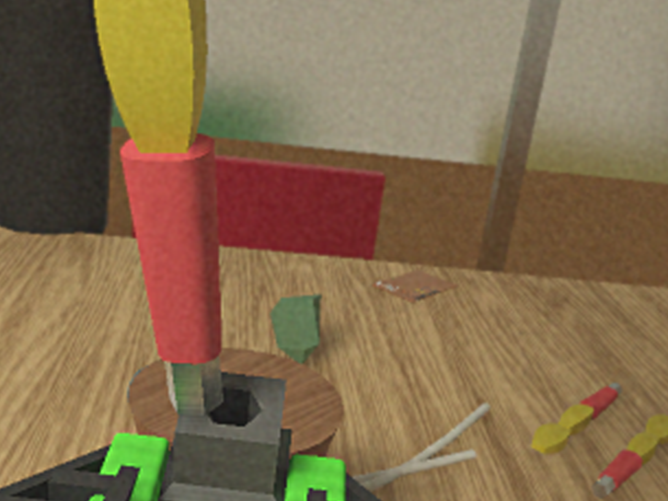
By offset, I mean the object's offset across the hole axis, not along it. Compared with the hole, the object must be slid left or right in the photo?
Right
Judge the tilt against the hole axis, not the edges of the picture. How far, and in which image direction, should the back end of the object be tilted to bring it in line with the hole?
7.2° to the right
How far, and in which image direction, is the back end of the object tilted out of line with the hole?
7.2° to the left
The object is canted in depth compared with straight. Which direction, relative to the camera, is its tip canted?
Toward the camera
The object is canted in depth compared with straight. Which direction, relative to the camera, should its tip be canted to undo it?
Away from the camera
